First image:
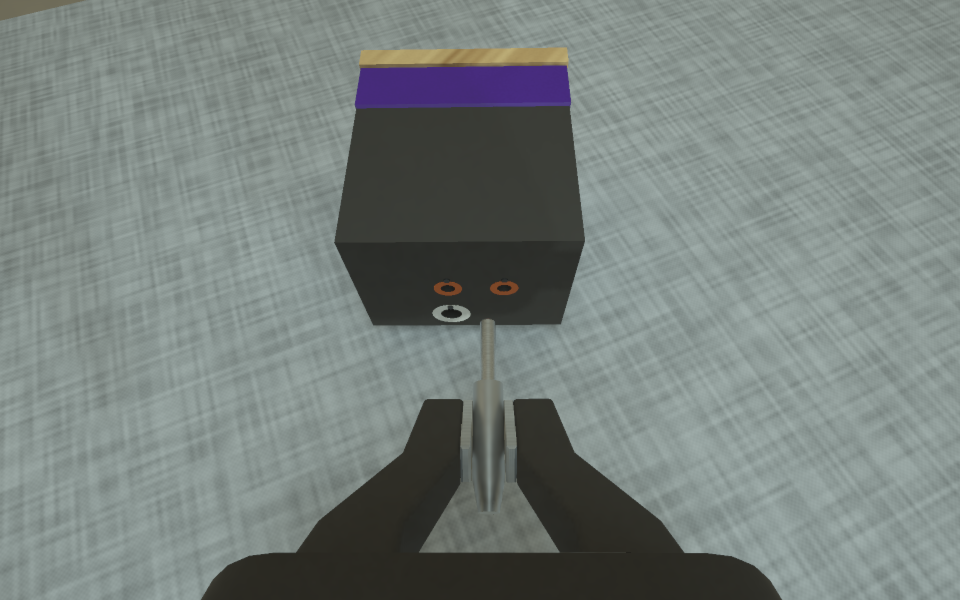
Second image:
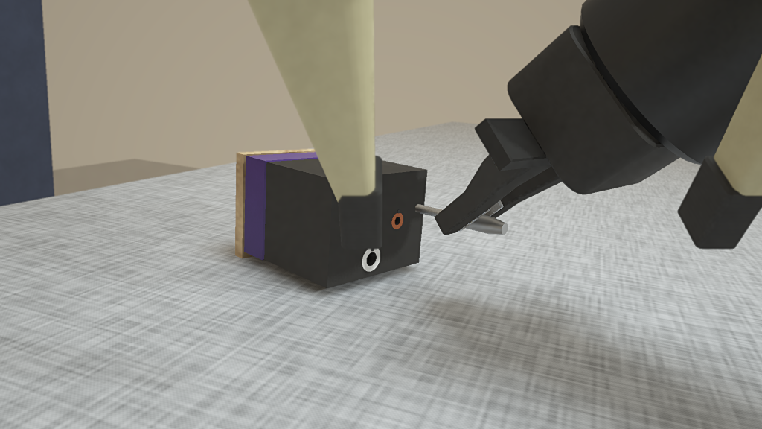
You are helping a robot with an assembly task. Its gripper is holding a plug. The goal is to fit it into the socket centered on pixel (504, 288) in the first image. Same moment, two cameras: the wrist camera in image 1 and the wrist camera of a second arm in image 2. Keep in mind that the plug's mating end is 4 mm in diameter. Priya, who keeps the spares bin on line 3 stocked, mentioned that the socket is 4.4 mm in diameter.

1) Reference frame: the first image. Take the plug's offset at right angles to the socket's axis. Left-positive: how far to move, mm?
-4.8 mm
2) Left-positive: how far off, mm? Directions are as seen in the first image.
4.8 mm
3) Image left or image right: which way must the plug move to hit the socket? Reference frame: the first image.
Image right
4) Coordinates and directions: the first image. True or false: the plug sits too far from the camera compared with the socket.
False
